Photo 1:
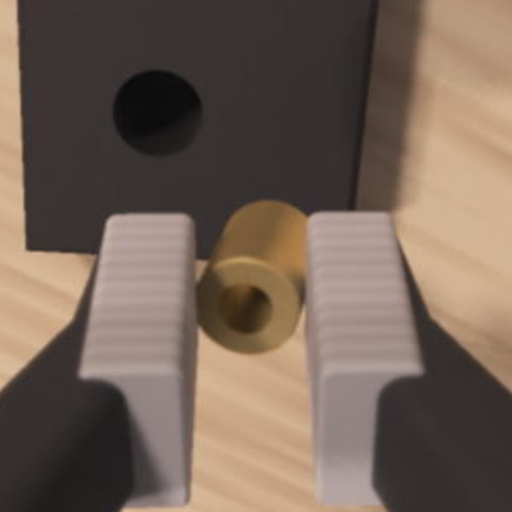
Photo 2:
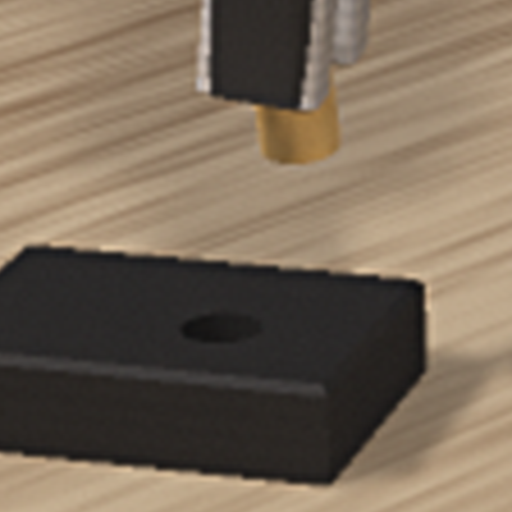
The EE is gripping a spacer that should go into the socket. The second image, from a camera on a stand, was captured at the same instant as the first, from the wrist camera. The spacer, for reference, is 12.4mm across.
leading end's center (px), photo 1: [270, 246]
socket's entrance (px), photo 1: [158, 114]
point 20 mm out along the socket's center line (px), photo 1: [147, 166]
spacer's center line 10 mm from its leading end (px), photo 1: [257, 278]
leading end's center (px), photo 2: [300, 145]
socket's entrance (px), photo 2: [221, 328]
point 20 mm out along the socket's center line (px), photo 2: [215, 201]
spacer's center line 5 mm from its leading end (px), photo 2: [297, 115]
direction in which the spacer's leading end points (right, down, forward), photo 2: [0.09, 0.78, 0.62]
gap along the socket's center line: 24.2 mm
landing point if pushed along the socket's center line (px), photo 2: [306, 297]
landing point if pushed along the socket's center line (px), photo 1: [267, 174]

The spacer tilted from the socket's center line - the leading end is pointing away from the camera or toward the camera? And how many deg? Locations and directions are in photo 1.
away, 1 deg

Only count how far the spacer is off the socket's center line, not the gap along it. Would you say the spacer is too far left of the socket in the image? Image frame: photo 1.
No

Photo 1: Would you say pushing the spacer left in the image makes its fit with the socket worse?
No

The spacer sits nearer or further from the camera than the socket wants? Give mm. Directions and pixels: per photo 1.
Further, 7.9 mm.

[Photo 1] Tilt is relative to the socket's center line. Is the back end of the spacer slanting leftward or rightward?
It slants leftward.

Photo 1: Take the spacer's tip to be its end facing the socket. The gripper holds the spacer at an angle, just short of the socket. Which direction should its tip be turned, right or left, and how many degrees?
Left, 10 degrees
